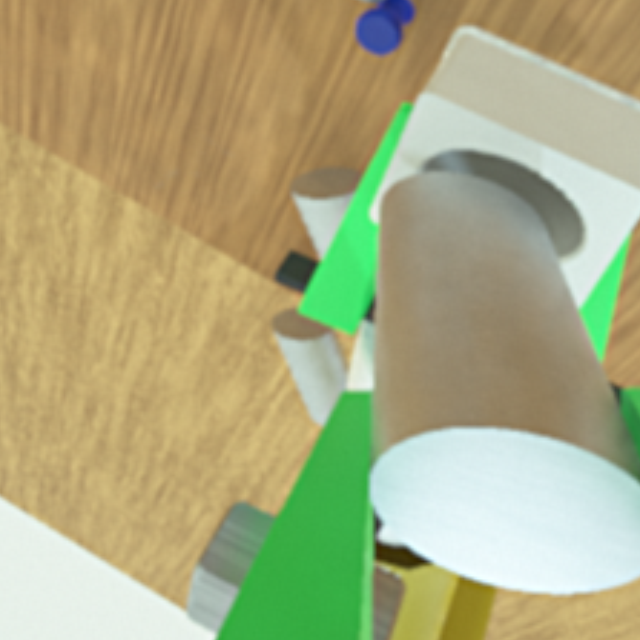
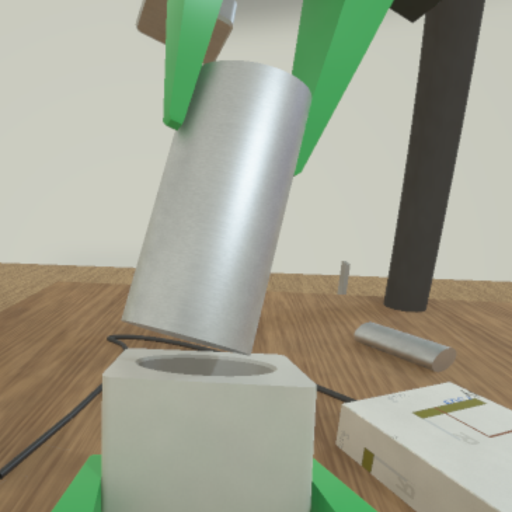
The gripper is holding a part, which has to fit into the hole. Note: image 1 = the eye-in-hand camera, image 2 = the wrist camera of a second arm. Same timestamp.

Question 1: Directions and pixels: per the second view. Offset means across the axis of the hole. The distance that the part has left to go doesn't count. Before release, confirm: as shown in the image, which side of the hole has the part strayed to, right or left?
Left
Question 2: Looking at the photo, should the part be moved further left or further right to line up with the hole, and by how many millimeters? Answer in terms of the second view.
Further right, 6.4 mm
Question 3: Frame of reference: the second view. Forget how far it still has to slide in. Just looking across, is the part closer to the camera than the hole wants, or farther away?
closer
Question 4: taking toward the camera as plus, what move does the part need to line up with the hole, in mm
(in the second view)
-3.0 mm
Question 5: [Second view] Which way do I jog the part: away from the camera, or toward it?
away
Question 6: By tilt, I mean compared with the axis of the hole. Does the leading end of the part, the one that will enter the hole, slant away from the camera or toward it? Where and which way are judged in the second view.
toward
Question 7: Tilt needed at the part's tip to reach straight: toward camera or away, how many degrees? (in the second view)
Away, 13°
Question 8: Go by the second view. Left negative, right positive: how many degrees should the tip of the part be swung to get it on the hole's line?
13°
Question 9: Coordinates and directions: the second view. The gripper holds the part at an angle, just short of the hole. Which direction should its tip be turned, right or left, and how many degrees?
Right, 13 degrees
